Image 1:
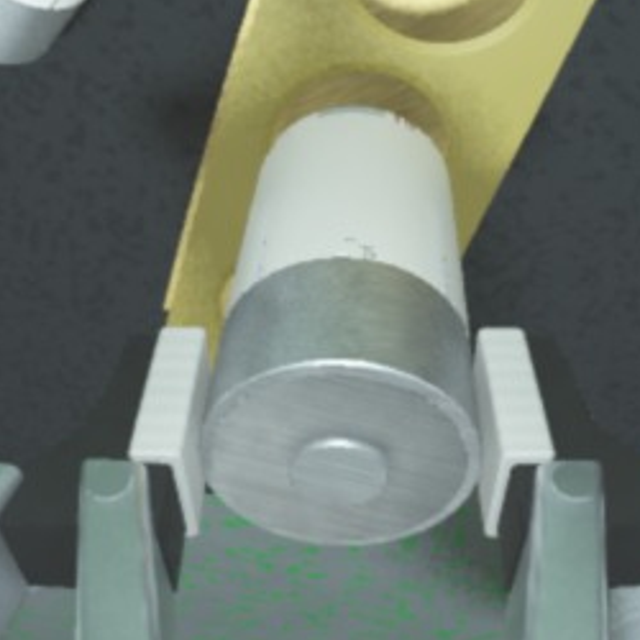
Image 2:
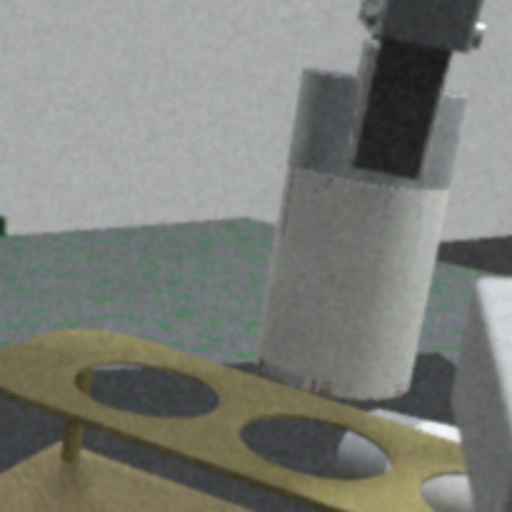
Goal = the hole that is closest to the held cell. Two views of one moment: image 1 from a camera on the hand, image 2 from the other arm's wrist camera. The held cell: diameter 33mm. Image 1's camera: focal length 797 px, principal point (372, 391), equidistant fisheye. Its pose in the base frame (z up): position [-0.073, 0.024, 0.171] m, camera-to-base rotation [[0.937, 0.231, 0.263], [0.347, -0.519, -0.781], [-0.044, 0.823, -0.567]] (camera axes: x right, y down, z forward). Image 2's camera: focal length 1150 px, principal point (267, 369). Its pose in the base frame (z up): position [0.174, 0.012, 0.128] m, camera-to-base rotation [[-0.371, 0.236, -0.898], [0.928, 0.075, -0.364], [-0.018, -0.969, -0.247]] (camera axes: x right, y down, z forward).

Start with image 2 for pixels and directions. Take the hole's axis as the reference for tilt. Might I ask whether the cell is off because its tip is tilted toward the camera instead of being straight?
Yes
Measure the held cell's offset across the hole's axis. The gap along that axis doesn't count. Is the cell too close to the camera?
No.
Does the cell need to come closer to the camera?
Yes.
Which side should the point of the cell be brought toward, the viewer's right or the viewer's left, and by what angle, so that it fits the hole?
The viewer's left, 2°
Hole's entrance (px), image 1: (360, 154)
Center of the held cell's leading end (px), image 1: (354, 191)
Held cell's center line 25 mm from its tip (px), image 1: (349, 278)
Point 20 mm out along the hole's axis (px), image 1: (363, 206)
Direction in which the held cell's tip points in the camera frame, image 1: [0.01, -0.71, 0.71]
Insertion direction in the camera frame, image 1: [-0.04, -0.68, 0.73]
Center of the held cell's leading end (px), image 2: (331, 373)
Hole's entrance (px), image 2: (316, 441)
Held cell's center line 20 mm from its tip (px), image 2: (348, 282)
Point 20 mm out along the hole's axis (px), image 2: (335, 354)
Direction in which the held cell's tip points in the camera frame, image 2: [-0.16, 0.95, 0.28]
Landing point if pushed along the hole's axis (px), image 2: (316, 438)
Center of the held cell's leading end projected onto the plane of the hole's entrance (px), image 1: (352, 153)
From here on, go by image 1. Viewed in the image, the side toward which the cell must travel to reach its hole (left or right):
Right
